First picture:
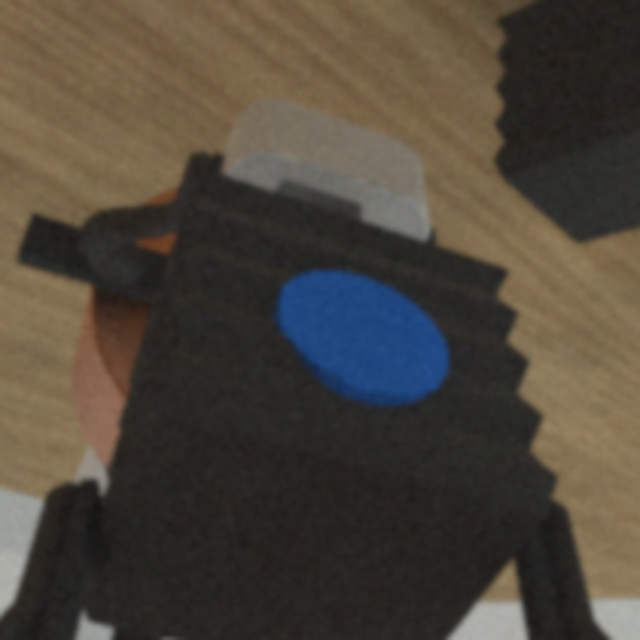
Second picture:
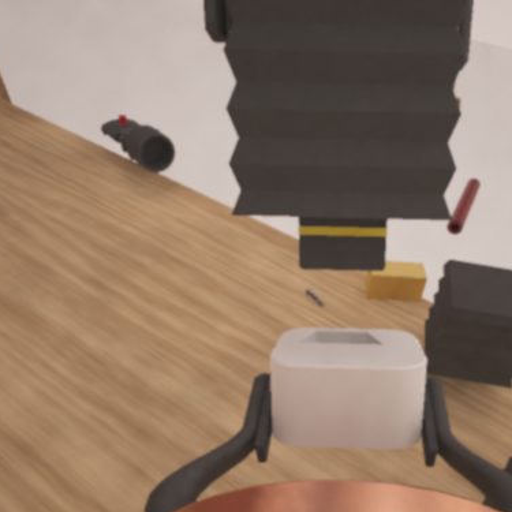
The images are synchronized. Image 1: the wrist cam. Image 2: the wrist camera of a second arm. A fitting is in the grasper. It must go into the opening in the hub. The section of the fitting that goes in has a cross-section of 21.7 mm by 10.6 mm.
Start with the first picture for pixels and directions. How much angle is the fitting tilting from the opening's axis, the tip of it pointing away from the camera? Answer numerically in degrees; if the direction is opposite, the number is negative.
0
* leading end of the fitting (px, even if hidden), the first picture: (310, 279)
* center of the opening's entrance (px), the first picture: (312, 217)
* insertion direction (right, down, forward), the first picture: [0.03, -0.64, 0.76]
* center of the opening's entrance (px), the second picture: (341, 337)
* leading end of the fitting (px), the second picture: (342, 267)
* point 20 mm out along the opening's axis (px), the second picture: (342, 264)
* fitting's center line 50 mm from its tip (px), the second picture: (346, 52)
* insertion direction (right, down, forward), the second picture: [-0.02, 0.96, 0.27]
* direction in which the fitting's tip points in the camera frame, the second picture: [-0.02, 0.96, 0.27]
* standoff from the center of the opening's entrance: 19.3 mm
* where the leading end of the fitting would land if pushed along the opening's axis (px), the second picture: (341, 337)
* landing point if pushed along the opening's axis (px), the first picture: (312, 217)
